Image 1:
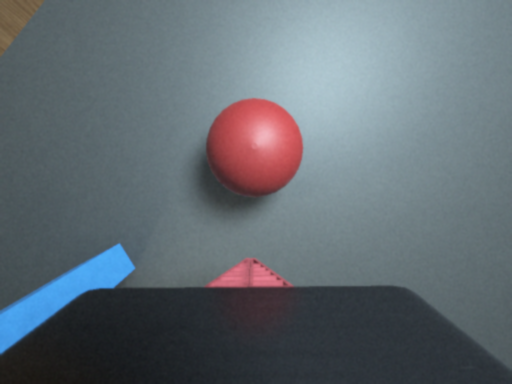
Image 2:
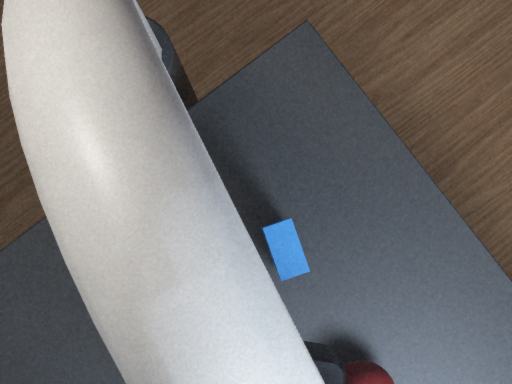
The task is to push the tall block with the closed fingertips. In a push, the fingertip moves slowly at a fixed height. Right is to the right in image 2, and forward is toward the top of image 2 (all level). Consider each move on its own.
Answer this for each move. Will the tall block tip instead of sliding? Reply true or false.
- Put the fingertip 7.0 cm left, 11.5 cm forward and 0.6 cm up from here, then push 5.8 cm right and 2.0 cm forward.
true
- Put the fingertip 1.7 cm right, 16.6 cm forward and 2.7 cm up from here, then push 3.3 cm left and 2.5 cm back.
true
